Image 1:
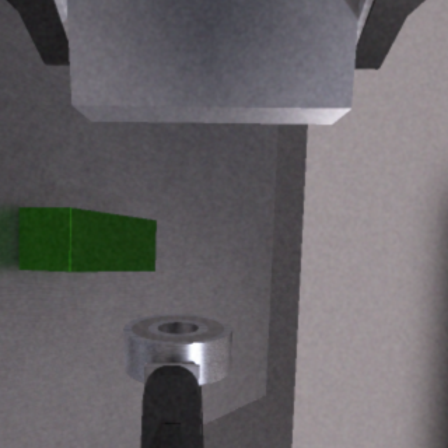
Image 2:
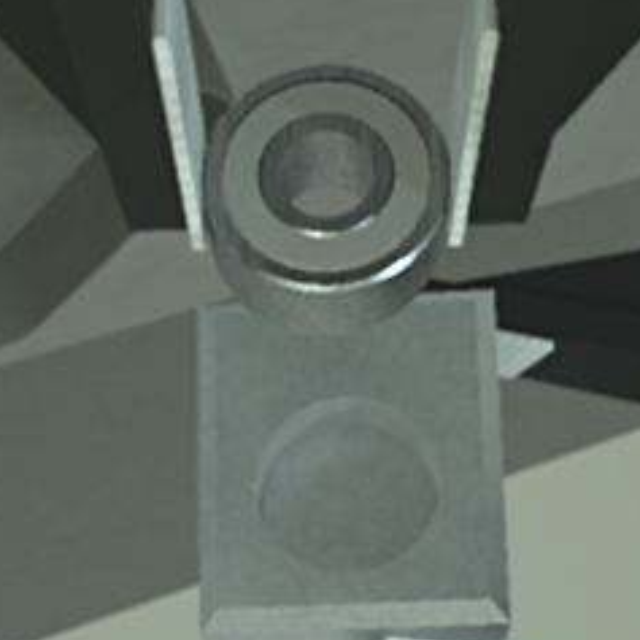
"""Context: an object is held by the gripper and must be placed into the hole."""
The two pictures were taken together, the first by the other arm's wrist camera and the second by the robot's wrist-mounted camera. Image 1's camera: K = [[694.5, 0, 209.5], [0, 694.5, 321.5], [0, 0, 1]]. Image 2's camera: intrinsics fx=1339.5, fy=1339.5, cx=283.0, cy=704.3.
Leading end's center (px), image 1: (178, 327)
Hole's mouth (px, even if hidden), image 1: (233, 118)
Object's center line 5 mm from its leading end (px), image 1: (178, 354)
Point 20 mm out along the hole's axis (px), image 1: (230, 241)
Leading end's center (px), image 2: (326, 226)
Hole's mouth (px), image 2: (347, 483)
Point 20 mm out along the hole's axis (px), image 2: (339, 407)
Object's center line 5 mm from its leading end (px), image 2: (326, 192)
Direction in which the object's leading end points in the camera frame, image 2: [0.04, 0.19, 0.98]
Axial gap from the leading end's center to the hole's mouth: 35.6 mm
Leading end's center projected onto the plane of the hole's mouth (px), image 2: (343, 404)
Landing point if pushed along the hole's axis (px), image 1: (177, 117)
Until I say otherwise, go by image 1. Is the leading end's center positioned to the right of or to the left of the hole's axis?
Left
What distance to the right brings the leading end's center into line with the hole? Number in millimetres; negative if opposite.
+9.0
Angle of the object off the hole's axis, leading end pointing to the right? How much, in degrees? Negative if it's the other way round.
0
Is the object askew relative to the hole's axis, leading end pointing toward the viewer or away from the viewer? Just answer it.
Away
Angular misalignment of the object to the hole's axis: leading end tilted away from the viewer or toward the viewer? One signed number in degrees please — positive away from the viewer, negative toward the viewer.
+3
